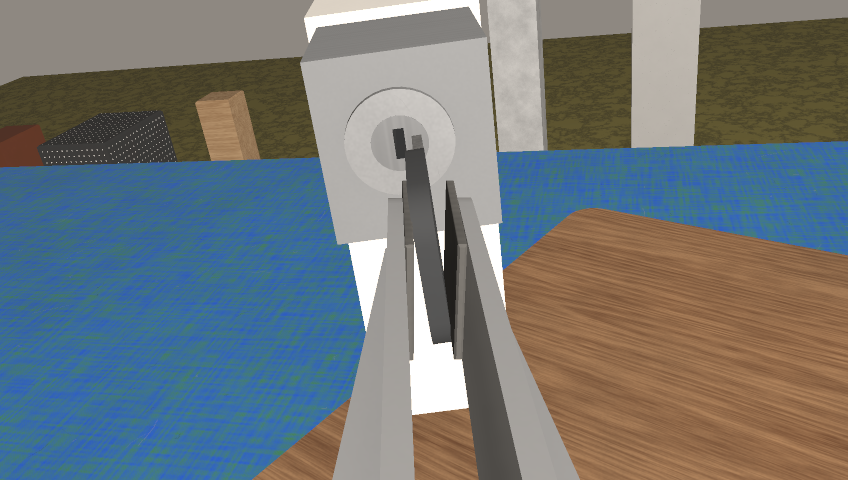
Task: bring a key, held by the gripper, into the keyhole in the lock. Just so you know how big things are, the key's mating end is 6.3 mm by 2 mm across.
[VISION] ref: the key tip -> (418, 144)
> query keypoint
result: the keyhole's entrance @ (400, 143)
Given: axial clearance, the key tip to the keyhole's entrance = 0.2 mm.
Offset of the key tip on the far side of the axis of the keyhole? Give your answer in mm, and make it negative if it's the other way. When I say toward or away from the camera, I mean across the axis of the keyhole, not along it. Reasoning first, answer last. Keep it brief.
Tip at (418, 144), keyhole at (400, 143)
Gap along the axis ≈ 0.2 mm
Pushed straight in, it lands at (418, 144)
Its miss has a component of 2.1 px farther from the camera
Scale that way ≈ 4.5 px/mm
Offset = 2.1 / 4.5 = 0.5 mm
Answer: 0.5

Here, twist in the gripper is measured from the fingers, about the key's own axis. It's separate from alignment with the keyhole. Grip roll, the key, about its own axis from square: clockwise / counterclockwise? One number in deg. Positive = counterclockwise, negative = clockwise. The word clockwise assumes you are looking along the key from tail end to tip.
9

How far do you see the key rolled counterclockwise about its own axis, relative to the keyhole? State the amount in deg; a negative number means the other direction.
1

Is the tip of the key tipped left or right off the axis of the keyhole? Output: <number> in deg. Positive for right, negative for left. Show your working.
Tip at (418, 144)
50 mm back along its center line: (430, 258)
If it were straight, that would be at (430, 258)
The difference has a component of 0.0 px right
At about 6.71 px/mm, that's 0.0 / 6.71 = 0.0 mm
Its tail end leans asin(0.0 / 50) = 0° that way
Answer: 0

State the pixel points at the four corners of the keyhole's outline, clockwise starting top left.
(392, 129), (403, 127), (407, 157), (396, 159)

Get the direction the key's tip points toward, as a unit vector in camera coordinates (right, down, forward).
[-0.04, -0.46, 0.89]

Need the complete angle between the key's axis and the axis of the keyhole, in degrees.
0°
